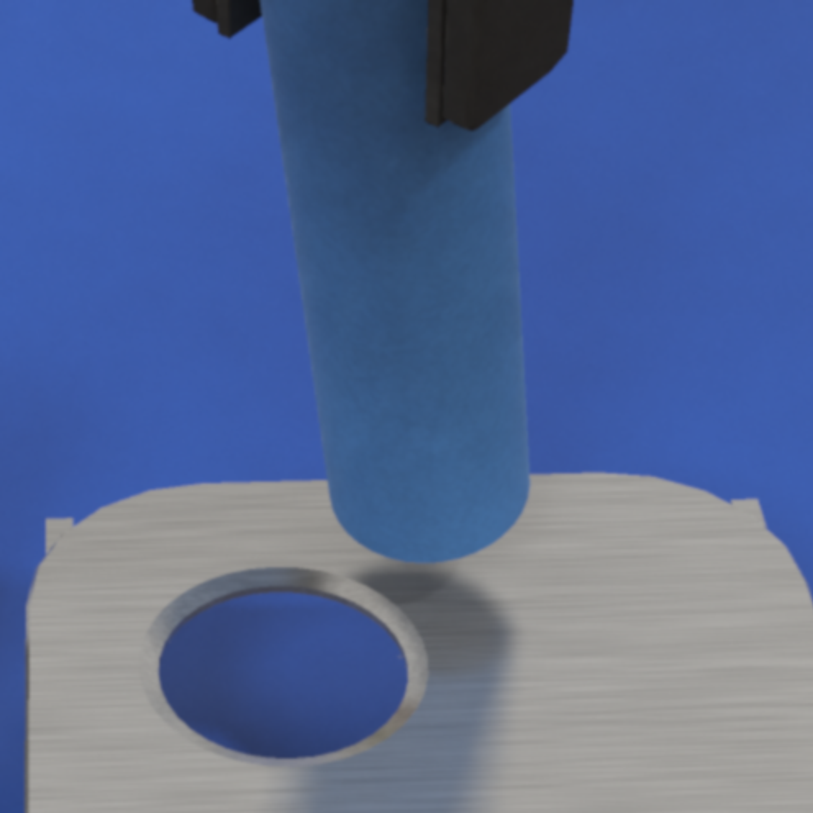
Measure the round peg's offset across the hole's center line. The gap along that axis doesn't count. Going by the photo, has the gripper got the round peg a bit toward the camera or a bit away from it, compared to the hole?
A bit away from the camera, 18.5 mm.
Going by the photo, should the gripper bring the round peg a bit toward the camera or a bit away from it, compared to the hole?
A bit toward the camera, 18.5 mm.
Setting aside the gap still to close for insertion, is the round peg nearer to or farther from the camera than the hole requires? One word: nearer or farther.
farther
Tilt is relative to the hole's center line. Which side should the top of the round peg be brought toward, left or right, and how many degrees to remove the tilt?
Right, 6.4°
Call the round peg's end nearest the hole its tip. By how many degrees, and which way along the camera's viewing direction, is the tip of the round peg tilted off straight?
10.7° away from the camera
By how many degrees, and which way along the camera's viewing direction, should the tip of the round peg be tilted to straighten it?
10.7° toward the camera
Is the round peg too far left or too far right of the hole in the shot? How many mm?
Right, 14.4 mm
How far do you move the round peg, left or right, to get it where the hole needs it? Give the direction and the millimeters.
14.4 mm left
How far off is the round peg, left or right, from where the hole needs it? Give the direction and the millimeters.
14.4 mm right
